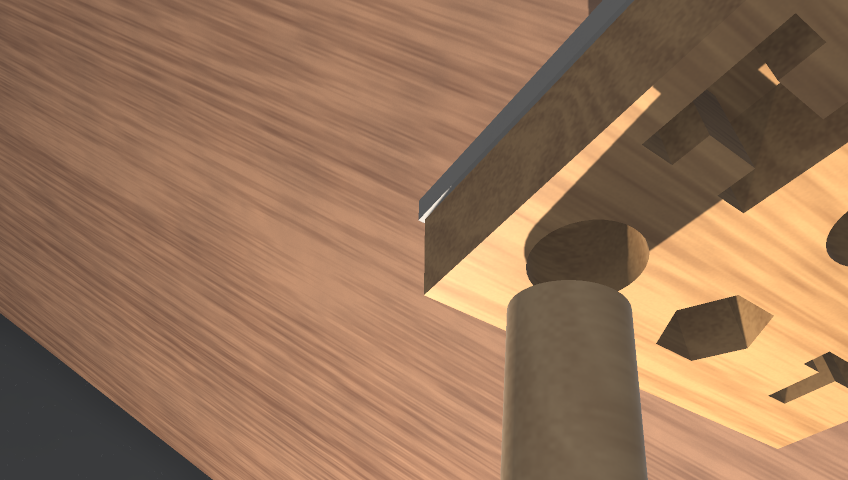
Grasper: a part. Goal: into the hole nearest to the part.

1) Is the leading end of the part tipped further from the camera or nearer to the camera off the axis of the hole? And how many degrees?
nearer, 6.0°
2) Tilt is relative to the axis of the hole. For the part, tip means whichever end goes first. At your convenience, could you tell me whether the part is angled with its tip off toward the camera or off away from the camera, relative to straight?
Toward
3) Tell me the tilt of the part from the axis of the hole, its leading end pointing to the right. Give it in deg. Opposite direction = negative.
+7.9
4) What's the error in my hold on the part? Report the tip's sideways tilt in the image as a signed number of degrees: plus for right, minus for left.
7.9°
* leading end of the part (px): x=568, y=312
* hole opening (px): x=586, y=263
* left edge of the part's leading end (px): x=508, y=316
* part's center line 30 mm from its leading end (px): x=571, y=434
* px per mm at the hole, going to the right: 4.0
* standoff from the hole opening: 15.3 mm
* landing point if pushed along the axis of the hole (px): x=559, y=265
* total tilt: 9.9°
